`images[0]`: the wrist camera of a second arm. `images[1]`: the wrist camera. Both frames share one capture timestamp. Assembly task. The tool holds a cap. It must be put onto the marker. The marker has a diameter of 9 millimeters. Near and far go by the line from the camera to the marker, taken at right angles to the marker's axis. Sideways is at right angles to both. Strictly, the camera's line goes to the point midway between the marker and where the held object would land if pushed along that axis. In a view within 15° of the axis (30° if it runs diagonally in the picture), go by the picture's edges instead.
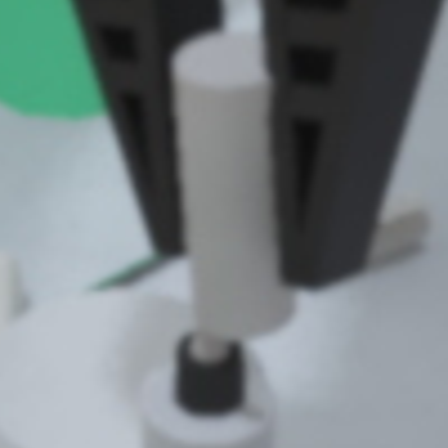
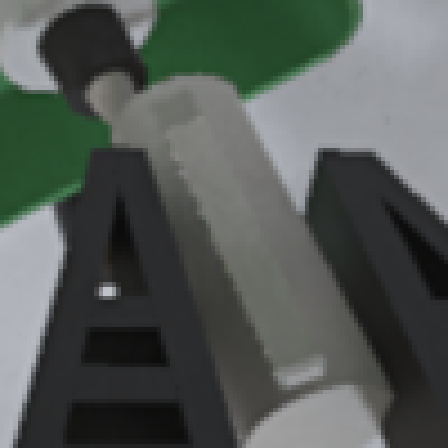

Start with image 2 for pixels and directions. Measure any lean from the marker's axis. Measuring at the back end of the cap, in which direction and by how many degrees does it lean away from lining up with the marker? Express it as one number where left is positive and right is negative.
+4°

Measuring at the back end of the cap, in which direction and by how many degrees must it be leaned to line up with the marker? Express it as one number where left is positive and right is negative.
-4°

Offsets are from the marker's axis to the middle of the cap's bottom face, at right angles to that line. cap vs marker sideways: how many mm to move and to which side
3.9 mm, left

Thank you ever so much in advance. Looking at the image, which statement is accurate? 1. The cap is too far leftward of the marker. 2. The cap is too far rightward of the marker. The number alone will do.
2
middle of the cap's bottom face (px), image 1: (244, 310)
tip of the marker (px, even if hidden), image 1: (210, 316)
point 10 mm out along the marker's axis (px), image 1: (212, 247)
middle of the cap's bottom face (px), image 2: (174, 118)
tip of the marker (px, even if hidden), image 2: (129, 126)
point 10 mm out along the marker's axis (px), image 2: (175, 209)
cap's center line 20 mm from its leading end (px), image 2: (260, 300)
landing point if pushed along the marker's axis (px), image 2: (166, 105)
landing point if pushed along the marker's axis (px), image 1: (244, 321)
